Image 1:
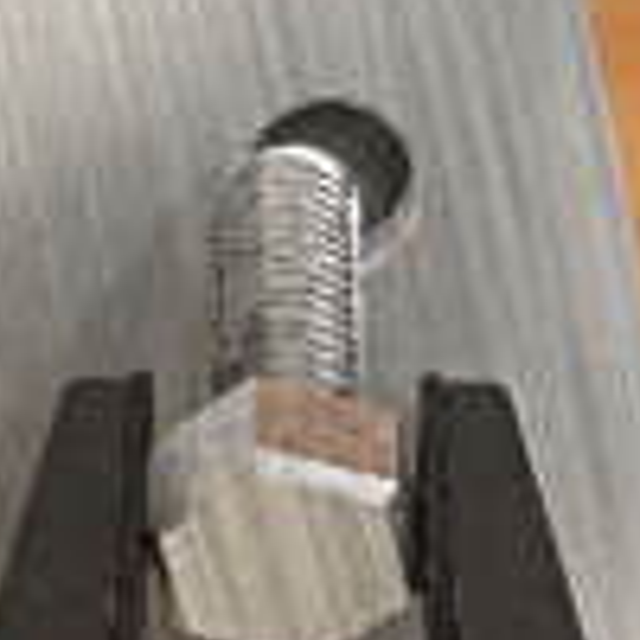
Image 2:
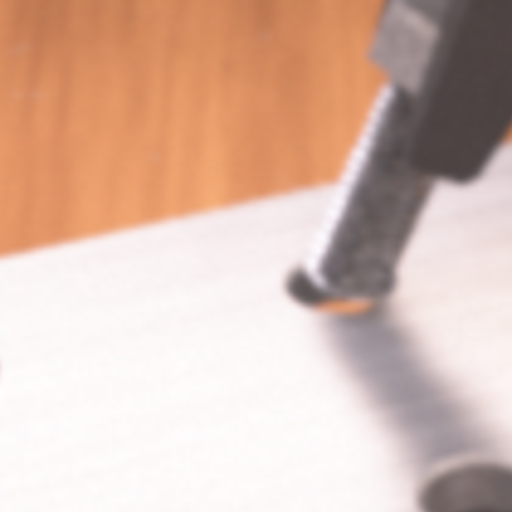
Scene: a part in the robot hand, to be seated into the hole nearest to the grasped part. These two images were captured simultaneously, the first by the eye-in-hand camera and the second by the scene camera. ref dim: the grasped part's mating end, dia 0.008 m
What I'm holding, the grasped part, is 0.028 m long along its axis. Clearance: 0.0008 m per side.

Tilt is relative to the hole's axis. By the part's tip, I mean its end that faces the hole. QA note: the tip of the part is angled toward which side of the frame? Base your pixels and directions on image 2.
Left
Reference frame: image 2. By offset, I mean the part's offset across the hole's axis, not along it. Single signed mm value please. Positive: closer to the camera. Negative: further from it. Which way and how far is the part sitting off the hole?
2.3
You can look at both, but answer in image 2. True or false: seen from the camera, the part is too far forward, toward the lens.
True
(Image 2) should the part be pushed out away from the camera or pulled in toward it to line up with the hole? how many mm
pushed out away from the camera, 2.3 mm
